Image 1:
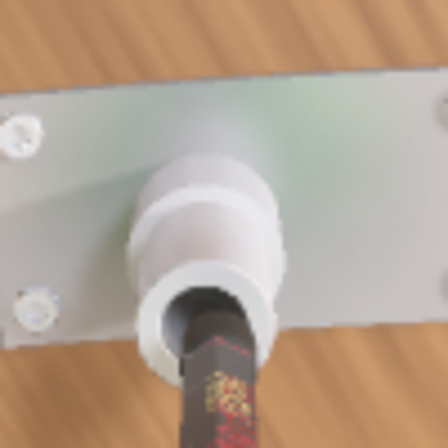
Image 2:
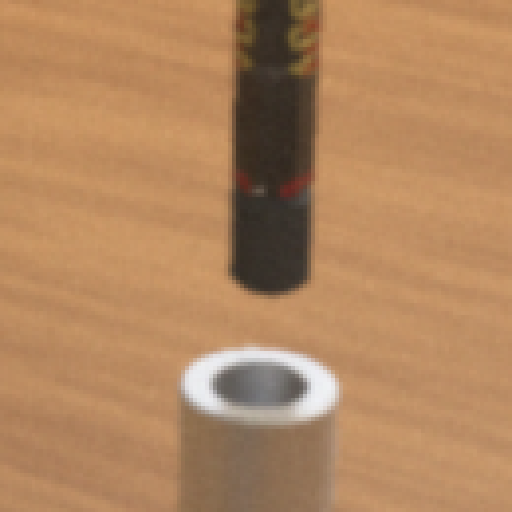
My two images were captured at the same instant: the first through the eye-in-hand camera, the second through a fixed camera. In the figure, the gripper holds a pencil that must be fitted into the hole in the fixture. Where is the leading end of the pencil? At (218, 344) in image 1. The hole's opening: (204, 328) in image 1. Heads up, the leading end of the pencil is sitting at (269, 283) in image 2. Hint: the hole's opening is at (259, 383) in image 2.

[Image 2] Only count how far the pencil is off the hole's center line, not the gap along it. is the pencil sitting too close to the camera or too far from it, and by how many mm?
too far from the camera, 1.7 mm
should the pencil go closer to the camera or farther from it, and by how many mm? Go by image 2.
closer to the camera, 1.7 mm
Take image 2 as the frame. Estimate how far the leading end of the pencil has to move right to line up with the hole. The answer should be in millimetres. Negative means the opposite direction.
-0.7
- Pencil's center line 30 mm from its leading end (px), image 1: (219, 436)
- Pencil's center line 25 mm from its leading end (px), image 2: (277, 39)
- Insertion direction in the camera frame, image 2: [0.02, 0.93, 0.36]
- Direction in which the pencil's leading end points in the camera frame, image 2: [0.02, 0.93, 0.36]
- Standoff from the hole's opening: 10.0 mm
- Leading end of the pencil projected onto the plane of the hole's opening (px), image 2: (266, 375)
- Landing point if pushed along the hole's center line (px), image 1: (218, 318)
